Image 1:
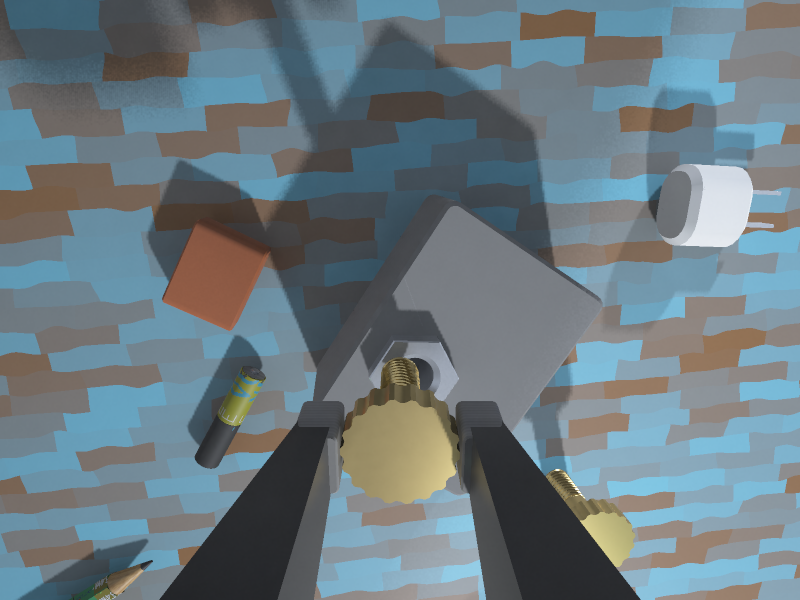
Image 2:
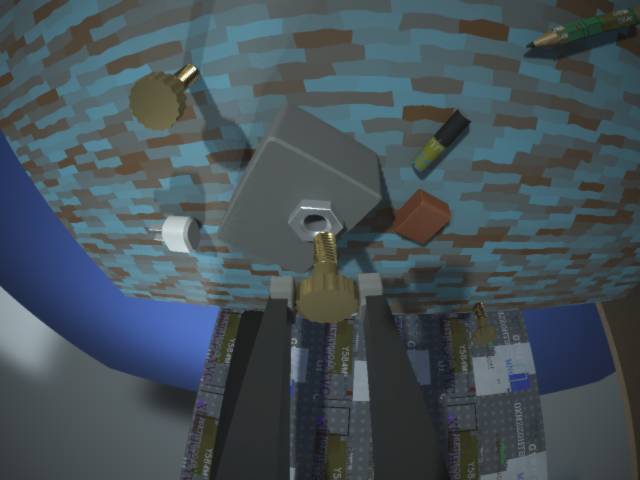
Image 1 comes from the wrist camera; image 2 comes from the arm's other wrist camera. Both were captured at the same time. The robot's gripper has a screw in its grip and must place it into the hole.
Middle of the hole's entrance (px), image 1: [414, 378]
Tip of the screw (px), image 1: [400, 373]
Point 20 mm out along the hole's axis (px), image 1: [423, 406]
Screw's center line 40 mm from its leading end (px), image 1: [400, 446]
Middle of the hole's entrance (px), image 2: [315, 226]
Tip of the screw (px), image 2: [324, 238]
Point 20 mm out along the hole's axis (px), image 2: [311, 255]
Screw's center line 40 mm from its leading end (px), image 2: [326, 302]
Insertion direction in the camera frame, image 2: [0.09, -0.75, 0.65]
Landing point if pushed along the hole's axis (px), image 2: [325, 231]
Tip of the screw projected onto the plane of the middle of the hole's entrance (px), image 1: [398, 367]
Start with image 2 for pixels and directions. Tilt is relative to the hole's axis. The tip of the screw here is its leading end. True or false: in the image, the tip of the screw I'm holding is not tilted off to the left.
False
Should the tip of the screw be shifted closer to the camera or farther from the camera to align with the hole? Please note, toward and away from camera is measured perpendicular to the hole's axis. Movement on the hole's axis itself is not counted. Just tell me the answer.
Closer
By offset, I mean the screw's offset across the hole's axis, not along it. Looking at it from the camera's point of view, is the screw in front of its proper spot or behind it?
behind
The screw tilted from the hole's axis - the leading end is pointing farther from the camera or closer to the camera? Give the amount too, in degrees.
Farther, 4 deg
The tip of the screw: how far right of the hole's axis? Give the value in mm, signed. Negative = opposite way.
5.8
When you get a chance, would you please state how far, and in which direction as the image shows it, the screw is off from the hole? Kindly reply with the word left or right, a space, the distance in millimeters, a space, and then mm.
right 5.8 mm
